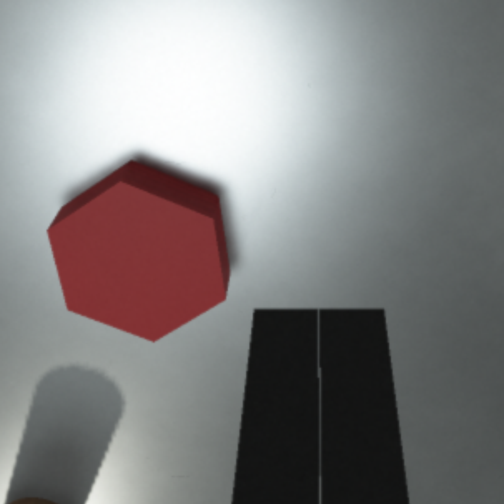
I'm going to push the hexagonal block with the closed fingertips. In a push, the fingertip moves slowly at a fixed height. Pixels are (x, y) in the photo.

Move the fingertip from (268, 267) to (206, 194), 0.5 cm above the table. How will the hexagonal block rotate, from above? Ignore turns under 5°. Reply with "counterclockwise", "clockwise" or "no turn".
counterclockwise
